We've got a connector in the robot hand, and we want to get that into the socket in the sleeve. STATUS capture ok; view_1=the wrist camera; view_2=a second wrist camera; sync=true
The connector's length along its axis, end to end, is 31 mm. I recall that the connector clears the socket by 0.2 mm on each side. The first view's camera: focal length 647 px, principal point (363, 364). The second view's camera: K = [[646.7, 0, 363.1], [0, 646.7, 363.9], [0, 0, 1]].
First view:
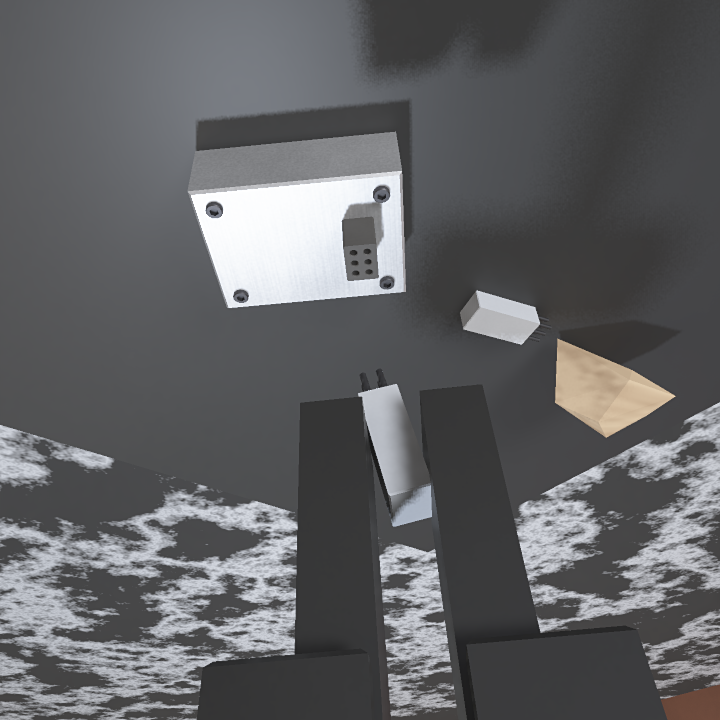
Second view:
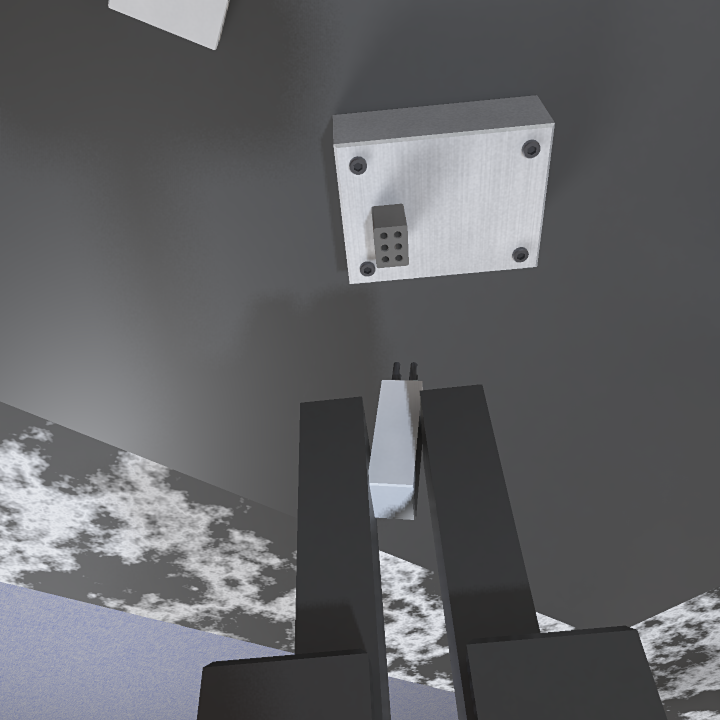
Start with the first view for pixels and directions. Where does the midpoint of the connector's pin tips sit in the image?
(372, 383)
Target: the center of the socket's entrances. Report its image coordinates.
(361, 262)
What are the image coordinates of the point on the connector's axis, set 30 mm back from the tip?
(411, 503)
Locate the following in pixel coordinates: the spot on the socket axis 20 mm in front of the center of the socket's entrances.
(365, 319)
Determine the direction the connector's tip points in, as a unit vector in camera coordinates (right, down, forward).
[-0.23, -0.70, 0.68]
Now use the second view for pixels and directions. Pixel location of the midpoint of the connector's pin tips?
(406, 375)
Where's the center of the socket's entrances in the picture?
(391, 247)
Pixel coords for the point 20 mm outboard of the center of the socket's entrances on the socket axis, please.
(398, 294)
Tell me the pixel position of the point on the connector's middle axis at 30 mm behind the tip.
(392, 500)
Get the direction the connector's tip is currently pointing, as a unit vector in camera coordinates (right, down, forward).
[0.13, -0.73, 0.67]
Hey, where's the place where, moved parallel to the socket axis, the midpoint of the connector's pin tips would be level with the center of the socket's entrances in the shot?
(391, 261)
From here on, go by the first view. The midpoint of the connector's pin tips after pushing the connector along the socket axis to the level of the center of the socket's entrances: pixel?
(361, 250)
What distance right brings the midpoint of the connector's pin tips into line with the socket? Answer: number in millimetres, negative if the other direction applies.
0
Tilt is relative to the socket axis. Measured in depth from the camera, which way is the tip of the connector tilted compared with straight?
Away from the camera
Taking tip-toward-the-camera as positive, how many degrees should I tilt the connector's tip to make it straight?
4 degrees
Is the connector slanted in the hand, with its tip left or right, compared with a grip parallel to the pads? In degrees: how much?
Left, 10°
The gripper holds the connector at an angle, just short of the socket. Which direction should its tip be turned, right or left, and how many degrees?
Right, 10 degrees
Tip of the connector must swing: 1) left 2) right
2
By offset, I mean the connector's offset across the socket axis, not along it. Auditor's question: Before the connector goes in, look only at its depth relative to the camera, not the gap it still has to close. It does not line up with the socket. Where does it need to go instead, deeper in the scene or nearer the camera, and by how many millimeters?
Deeper in the scene, 4 mm
